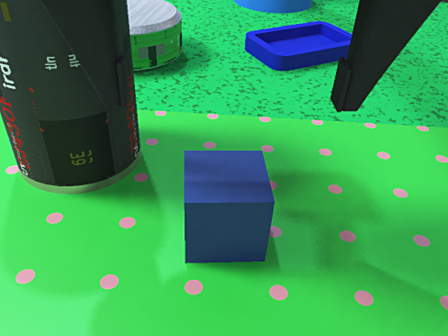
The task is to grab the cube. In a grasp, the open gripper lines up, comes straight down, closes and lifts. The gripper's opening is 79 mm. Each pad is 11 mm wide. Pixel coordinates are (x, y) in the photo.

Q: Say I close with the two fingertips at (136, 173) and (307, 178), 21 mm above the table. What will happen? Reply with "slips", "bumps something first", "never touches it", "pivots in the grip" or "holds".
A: holds
